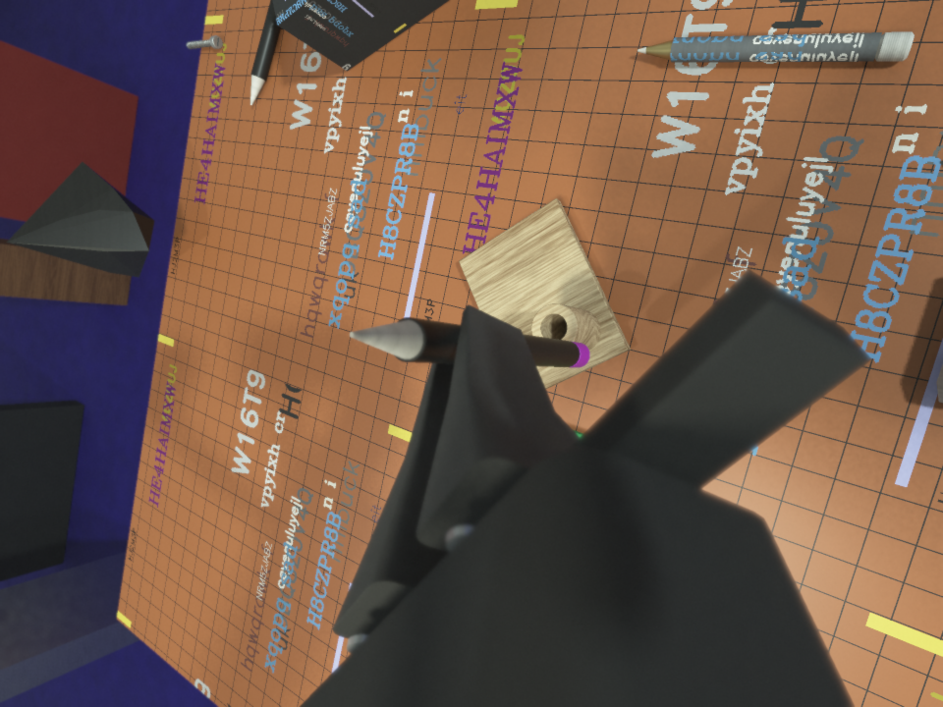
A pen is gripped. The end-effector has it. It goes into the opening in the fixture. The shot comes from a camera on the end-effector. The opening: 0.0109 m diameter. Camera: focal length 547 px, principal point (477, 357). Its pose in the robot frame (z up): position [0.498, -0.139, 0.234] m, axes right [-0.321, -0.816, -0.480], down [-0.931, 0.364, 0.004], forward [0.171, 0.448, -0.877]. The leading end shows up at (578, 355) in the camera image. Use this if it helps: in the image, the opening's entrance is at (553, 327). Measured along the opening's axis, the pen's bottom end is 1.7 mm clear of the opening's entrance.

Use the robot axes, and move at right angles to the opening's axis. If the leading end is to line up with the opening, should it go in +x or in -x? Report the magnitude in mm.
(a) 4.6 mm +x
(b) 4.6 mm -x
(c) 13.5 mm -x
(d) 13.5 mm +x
d
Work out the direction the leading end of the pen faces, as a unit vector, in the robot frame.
[-0.04, -0.01, -1.00]
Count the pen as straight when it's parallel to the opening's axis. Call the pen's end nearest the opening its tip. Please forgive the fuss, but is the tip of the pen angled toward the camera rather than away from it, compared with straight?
Yes
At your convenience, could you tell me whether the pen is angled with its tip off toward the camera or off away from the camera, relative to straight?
Toward
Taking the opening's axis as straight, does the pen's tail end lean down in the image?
no
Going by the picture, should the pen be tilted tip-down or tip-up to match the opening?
tip-up
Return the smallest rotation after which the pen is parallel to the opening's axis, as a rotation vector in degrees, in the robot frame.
[1, -2, 0]
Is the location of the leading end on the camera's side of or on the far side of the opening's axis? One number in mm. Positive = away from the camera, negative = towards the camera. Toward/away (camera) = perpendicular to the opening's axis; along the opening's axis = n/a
-11.2
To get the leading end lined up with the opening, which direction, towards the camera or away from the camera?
away
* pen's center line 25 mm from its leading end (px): (552, 352)
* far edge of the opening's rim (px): (540, 327)
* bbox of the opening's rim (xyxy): [540, 313, 567, 342]
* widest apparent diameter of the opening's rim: 29 px
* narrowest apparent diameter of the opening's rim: 27 px
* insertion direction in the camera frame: [0.48, 0.00, 0.88]
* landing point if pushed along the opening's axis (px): (580, 355)
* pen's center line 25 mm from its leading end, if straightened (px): (554, 355)
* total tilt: 2°
